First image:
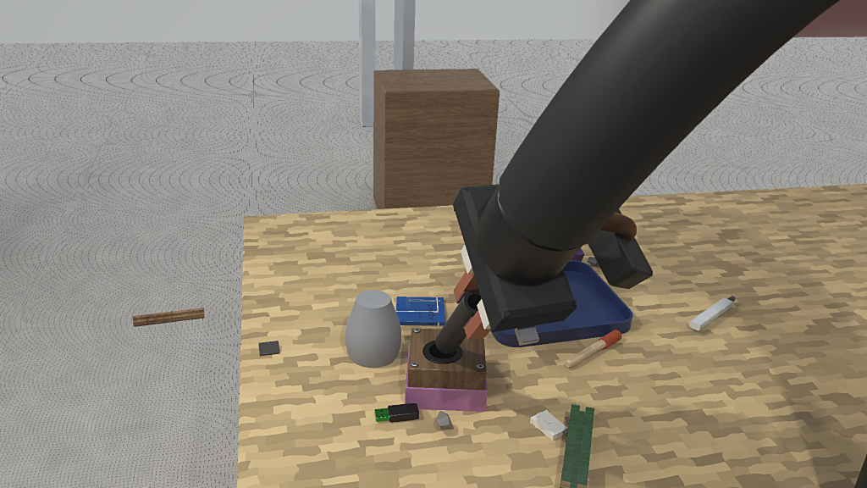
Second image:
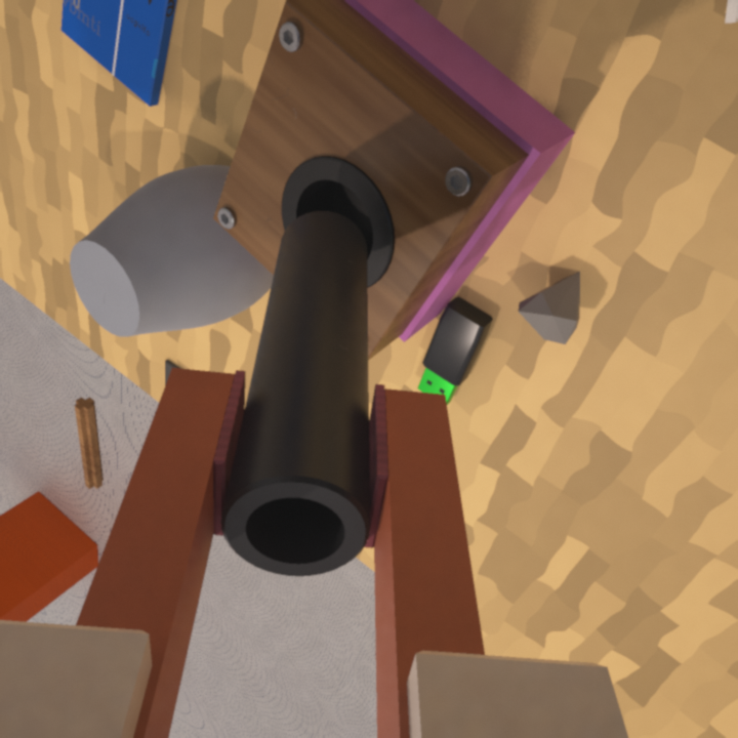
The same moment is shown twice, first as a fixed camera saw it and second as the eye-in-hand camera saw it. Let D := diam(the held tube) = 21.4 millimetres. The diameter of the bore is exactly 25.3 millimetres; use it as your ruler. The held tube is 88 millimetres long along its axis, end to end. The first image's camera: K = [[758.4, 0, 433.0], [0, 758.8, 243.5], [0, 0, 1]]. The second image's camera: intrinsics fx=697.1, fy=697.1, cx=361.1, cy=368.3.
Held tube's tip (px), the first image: (446, 342)
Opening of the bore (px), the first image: (442, 350)
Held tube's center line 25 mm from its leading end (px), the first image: (454, 332)
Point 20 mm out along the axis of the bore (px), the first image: (443, 332)
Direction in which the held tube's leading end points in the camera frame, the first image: [-0.25, 0.48, 0.84]
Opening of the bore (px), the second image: (333, 227)
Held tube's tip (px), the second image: (323, 251)
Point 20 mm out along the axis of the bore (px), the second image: (284, 253)
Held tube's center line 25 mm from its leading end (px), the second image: (318, 304)
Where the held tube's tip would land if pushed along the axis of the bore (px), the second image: (355, 234)
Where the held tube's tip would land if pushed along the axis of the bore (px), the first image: (446, 354)
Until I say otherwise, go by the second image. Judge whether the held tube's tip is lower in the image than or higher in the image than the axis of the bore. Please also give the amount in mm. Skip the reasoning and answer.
4 mm lower
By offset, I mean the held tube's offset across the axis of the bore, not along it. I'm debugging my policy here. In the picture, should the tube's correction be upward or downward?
Upward
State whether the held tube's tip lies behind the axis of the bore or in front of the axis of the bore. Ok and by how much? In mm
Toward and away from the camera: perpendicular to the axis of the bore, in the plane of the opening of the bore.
6 mm in front
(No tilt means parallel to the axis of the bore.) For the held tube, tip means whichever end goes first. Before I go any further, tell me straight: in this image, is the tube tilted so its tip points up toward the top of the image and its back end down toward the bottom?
Yes
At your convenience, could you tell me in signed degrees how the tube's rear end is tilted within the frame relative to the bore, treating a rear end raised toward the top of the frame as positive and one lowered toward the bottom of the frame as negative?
-21°
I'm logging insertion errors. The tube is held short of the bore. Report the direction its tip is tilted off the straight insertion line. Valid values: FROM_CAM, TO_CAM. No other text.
FROM_CAM
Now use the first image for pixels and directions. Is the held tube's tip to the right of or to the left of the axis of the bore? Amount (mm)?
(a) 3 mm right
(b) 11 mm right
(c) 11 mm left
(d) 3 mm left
a
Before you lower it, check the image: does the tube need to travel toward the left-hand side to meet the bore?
Yes
